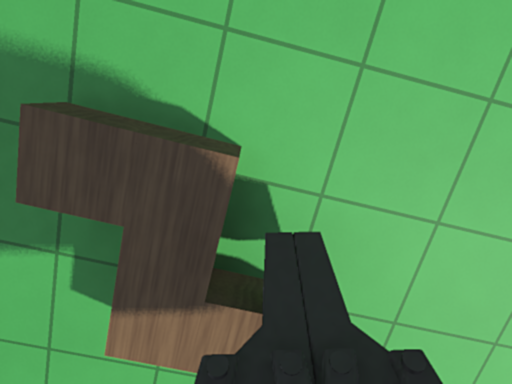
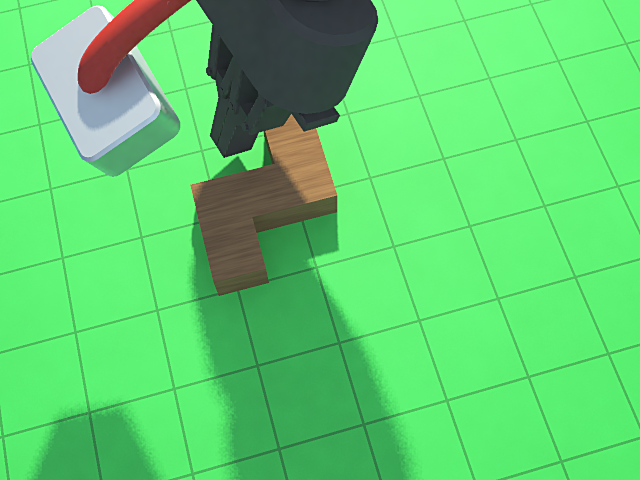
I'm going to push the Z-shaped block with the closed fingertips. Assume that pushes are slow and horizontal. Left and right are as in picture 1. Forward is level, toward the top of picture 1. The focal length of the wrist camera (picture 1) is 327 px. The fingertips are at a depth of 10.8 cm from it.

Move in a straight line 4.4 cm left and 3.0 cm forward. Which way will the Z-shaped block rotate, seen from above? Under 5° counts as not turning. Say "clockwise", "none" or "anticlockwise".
anticlockwise
